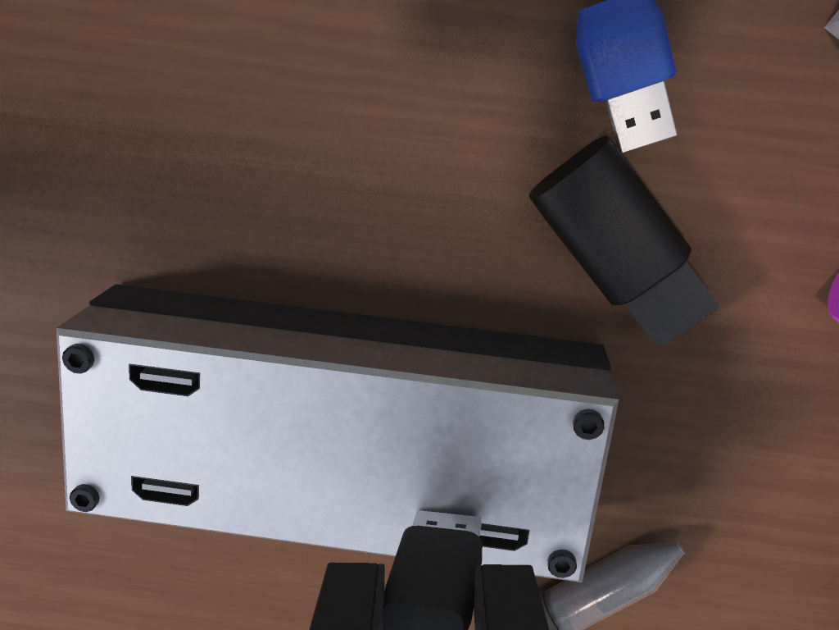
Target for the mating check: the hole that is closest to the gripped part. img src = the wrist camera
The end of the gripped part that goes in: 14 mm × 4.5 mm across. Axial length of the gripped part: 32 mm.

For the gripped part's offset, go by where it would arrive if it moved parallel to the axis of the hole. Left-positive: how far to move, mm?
-10 mm
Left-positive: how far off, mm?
10 mm
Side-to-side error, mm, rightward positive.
-10 mm
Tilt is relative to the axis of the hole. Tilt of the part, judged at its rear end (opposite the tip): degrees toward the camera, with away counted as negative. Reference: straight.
-2°
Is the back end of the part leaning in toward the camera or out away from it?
away
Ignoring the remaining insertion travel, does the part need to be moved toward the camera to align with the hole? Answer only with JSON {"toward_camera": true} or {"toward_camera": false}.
{"toward_camera": false}
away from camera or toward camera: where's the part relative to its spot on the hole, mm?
toward camera, 4 mm
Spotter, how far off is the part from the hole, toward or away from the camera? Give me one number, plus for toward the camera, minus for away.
+4 mm
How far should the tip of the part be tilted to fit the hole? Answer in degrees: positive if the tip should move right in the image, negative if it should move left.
-6°
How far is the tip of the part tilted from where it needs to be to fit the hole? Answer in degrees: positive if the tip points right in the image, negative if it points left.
+6°
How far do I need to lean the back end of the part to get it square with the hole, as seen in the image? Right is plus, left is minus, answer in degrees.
6°
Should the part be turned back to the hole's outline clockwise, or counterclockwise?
clockwise
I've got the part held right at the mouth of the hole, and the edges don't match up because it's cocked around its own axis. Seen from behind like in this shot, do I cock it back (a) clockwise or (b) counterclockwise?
a
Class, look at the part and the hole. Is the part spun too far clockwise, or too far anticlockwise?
anticlockwise
